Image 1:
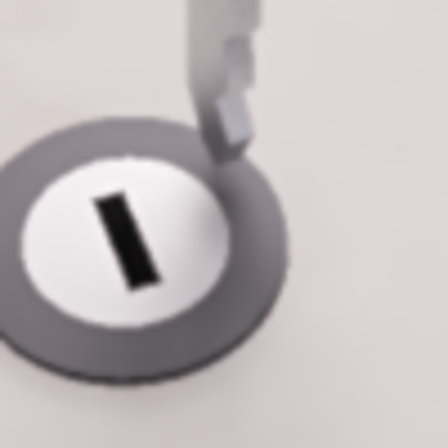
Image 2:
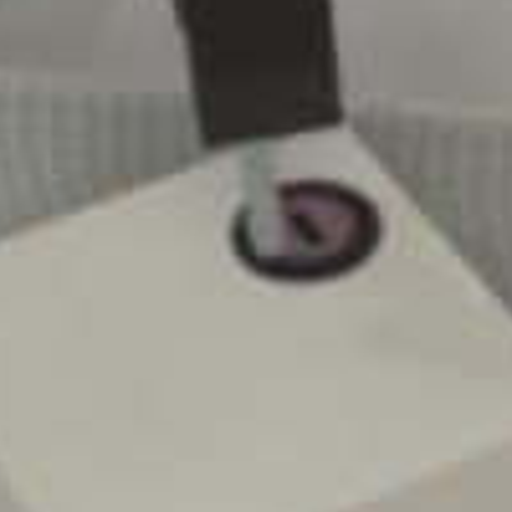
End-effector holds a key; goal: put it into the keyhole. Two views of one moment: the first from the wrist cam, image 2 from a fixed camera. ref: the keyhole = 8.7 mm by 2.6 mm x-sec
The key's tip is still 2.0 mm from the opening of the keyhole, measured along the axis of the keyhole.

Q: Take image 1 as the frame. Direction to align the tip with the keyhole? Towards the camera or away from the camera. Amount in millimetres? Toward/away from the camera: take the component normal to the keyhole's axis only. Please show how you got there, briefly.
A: Image 1: tip at (222, 150), keyhole at (126, 240)
Image 2: tip at (265, 252), keyhole at (306, 228)
Let g be the gap along the axis, d the offset away from image 1's camera, and s the offset to the right in image 1
s ≈ 6.9 mm
In image 1 it looks 5.8 mm out along the axis: 0.6 g + 0.8 d - 0.03 s = 5.8
In image 2 it looks -2.8 mm out along the axis: 0.76 g - 0.65 d - 0.07 s = -2.8
Solving: g = 2.1 mm, d = 6.0 mm
Answer: Towards, 6.0 mm
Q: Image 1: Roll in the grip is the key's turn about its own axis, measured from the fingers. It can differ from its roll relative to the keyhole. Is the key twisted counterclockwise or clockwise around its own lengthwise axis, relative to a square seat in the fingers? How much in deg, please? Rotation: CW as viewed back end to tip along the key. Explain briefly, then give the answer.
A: Across its tip, its midline runs from (209, 154) to (235, 146)
Square in the fingers, that would run from (208, 150) to (236, 150)
So it's rolled about 22° counterclockwise
Answer: Counterclockwise, 22°
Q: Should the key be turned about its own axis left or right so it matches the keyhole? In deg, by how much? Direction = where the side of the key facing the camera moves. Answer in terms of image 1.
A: Left, 3°
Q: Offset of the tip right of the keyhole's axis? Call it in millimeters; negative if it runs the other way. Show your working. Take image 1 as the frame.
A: Tip at (222, 150), keyhole at (126, 240)
Gap along the axis ≈ 2.0 mm
Pushed straight in, it lands at (222, 168)
Its miss has a component of 98.6 px right
Scale that way ≈ 14.37 px/mm
Offset = 98.6 / 14.37 = 6.9 mm
Answer: 6.9
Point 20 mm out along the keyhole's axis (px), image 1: (114, 46)
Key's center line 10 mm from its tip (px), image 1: (222, 55)
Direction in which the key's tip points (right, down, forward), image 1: [0.02, 0.63, 0.77]
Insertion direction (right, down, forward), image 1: [0.02, 0.63, 0.77]
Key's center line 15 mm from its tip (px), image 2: (256, 173)
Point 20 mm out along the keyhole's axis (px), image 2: (295, 123)
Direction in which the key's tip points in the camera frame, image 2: [-0.01, 0.78, 0.62]
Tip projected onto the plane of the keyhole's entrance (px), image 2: (266, 262)
